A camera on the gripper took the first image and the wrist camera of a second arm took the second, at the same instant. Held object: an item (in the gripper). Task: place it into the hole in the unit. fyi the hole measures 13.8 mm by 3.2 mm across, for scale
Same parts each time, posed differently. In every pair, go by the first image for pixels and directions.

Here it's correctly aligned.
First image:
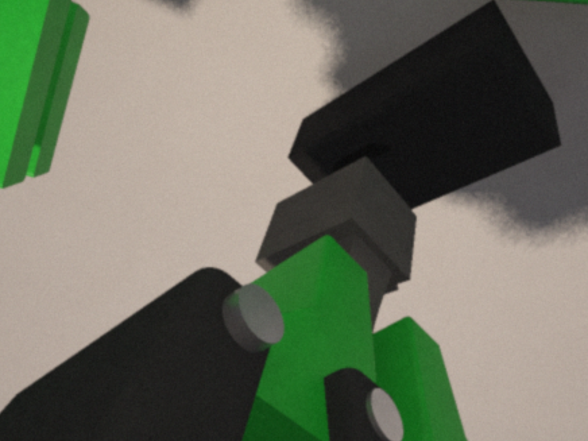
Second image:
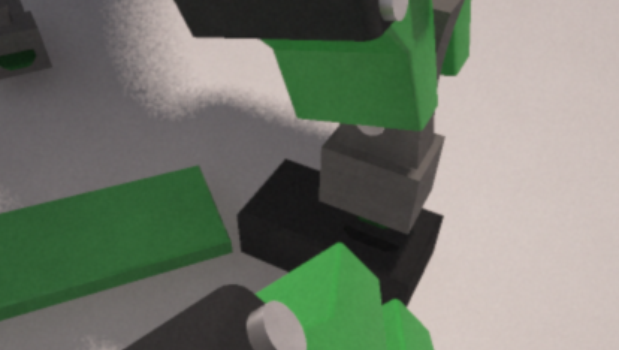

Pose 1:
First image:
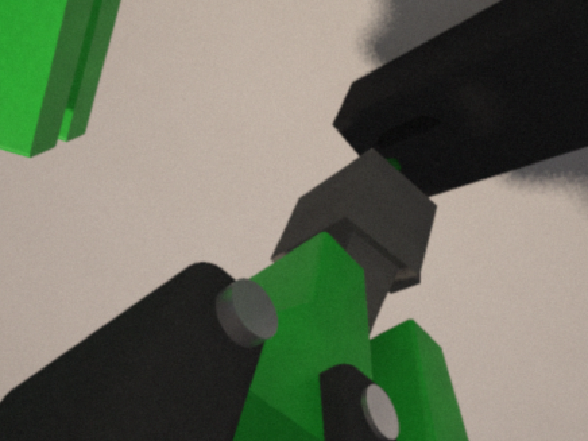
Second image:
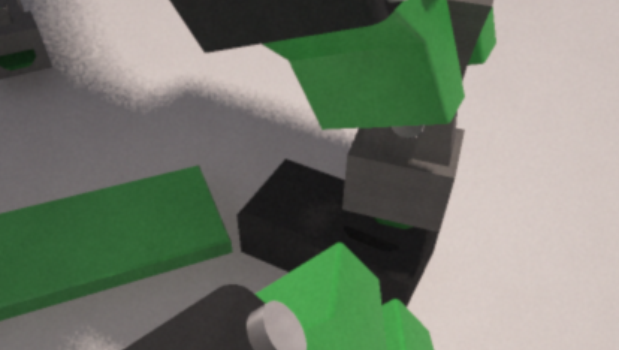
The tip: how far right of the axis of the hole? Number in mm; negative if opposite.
-2.6
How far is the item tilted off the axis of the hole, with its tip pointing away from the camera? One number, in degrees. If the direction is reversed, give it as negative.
0
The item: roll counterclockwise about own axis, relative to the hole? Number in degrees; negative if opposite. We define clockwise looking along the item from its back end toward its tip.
10
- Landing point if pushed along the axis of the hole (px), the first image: (386, 140)
